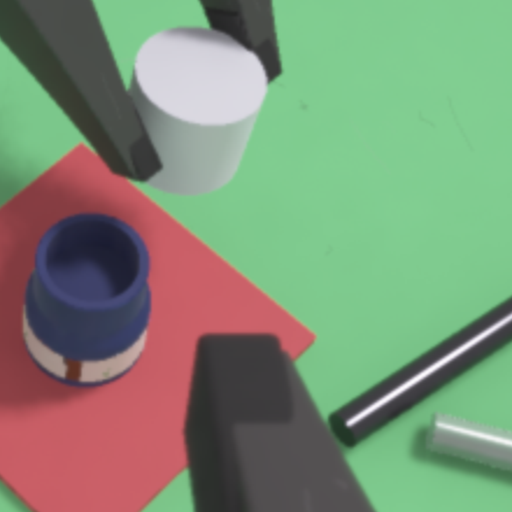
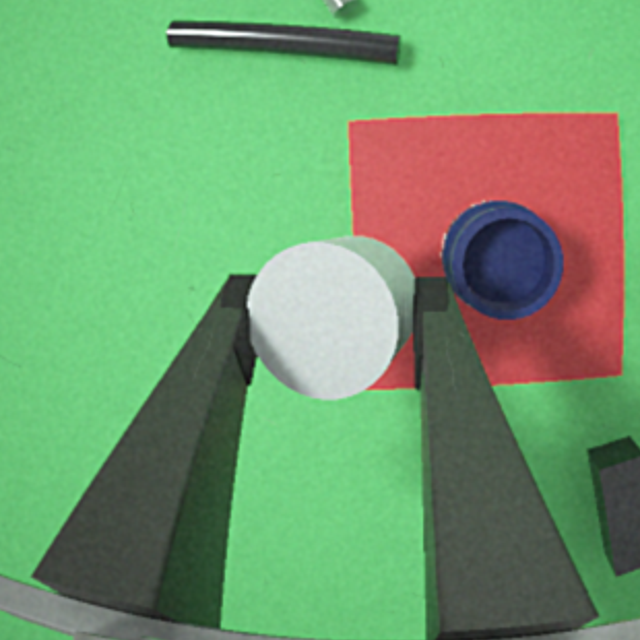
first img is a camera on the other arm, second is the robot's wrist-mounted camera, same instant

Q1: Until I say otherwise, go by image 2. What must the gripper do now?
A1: Swing the grasped lid's back end 7 deg right, pivoting on its leading end. Move the grasped lid 39.2 mm right and 9.0 mm up in the image. Then push it straight on.
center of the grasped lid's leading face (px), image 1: (178, 146)
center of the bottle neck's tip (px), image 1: (92, 260)
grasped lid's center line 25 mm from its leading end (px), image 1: (198, 81)
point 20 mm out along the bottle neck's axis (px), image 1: (97, 217)
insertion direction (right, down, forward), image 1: [-0.02, 0.51, 0.86]
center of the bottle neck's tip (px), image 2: (509, 264)
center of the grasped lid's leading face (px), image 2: (355, 300)
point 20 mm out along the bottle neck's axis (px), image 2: (521, 274)
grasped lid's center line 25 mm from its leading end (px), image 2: (323, 320)
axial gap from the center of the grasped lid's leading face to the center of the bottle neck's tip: 3.5 mm
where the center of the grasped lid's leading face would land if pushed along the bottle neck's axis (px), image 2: (357, 298)
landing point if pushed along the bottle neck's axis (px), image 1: (176, 154)
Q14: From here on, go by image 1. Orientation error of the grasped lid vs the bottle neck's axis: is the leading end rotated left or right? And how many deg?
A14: left, 5 deg
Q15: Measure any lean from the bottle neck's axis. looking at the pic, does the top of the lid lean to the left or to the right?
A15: right
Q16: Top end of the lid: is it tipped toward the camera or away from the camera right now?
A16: away
